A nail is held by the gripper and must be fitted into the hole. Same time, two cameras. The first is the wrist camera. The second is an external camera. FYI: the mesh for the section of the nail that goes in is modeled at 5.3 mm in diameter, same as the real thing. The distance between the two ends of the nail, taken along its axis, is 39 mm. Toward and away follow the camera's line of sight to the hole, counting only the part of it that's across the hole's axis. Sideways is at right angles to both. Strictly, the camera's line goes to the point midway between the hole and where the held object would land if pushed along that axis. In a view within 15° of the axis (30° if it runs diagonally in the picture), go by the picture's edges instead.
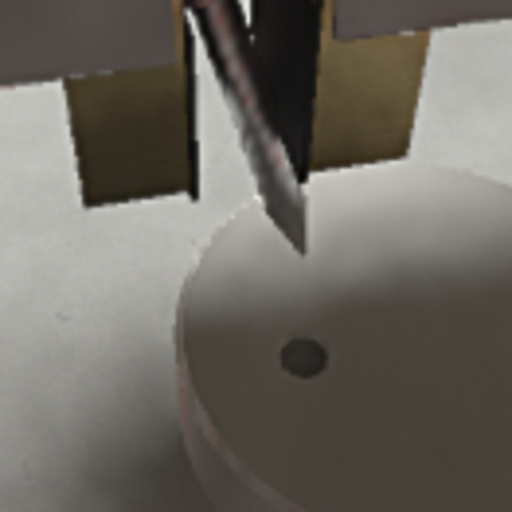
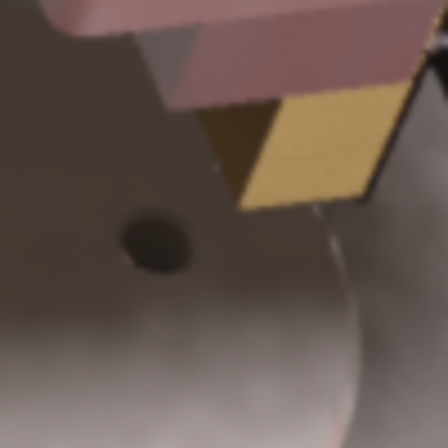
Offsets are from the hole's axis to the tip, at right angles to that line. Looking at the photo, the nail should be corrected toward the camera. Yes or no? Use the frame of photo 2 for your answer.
No
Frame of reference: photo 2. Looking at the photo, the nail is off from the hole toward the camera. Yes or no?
Yes
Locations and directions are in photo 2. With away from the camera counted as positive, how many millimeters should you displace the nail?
3 mm
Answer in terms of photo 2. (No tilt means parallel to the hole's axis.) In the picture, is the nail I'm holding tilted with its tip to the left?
Yes
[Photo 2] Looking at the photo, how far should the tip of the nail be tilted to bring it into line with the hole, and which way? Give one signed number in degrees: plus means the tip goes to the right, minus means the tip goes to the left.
20.6°
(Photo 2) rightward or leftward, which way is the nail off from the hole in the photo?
rightward
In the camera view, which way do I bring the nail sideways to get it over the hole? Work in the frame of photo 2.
To the left
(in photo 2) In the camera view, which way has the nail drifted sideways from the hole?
To the right
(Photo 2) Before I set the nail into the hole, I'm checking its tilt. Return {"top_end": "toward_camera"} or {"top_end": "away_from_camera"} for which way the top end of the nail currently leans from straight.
{"top_end": "toward_camera"}
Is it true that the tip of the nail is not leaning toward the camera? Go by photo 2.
Yes
